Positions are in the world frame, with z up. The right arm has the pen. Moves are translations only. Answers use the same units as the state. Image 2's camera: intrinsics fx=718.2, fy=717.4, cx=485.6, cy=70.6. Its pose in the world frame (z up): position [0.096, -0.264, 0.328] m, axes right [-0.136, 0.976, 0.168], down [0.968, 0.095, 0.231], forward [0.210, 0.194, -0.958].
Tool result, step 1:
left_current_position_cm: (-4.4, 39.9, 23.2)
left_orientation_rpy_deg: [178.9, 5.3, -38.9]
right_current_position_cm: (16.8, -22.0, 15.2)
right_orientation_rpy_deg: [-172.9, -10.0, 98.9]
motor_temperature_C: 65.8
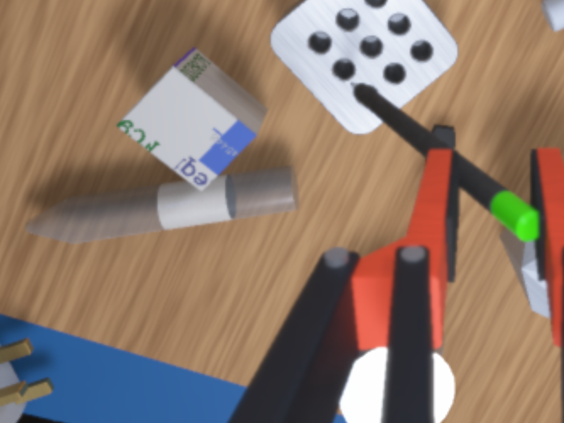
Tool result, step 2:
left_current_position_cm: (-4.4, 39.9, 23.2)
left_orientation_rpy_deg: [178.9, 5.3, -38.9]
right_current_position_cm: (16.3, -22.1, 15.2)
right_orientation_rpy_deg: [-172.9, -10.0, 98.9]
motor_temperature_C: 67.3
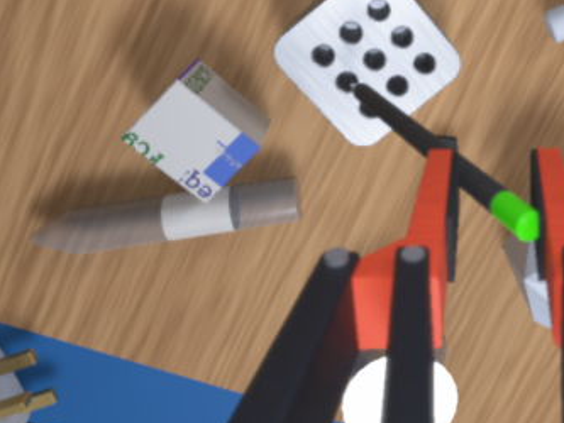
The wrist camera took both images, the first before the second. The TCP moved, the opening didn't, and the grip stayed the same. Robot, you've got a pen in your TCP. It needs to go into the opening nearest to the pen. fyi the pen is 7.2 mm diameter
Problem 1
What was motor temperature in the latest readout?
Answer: 67.3 C
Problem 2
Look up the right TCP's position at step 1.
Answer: (16.8, -22.0, 15.2)
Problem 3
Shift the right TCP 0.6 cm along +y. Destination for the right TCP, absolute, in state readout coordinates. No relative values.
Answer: (16.3, -21.5, 15.2)
